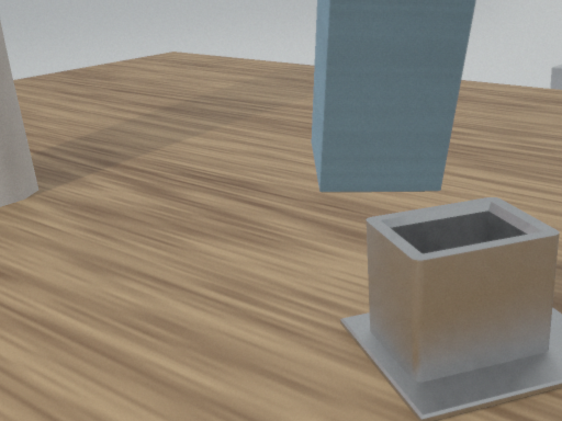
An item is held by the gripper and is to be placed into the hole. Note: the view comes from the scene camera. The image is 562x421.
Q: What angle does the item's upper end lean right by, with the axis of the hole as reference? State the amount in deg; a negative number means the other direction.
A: 8
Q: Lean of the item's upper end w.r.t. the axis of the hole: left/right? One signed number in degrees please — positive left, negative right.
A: -8
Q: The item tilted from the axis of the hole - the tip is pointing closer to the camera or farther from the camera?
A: Farther
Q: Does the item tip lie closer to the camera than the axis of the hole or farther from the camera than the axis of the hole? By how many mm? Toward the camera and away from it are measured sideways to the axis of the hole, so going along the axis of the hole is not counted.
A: Closer, 10 mm
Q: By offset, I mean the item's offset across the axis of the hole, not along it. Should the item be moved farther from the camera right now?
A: Yes
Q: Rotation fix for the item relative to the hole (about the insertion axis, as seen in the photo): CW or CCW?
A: CCW
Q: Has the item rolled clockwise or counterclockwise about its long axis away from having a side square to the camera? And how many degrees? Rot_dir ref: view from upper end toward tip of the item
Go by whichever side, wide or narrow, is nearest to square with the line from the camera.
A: Counterclockwise, 12 degrees
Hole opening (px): (459, 225)
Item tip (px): (373, 168)
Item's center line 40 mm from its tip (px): (390, 16)
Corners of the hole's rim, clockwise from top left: (389, 221), (488, 204), (533, 230), (426, 250)
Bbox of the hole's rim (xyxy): [389, 204, 533, 250]
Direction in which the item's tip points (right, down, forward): [-0.08, 0.70, 0.71]
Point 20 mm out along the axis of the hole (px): (461, 155)
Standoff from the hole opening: 20 mm
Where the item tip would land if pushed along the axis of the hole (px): (375, 239)
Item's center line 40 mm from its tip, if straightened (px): (369, 2)
